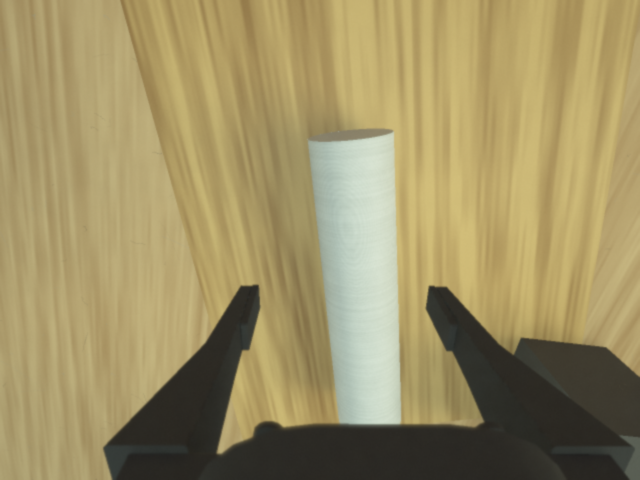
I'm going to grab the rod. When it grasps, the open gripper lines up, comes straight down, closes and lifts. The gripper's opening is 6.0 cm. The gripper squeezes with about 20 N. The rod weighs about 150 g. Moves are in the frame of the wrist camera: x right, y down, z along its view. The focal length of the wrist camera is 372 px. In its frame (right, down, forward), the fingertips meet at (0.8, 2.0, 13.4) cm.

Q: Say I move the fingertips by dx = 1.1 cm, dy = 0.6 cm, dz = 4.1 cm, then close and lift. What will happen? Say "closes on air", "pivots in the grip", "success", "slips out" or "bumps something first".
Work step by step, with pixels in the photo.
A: Open fingertips: (297, 295) and (425, 296)
Their height above the table: 3.2 cm
Way in: clear.
The fingers overlap it by 0.5 cm from their tips.
They meet a corner or a slope.
That's too steep for friction to hold.
Answer: slips out
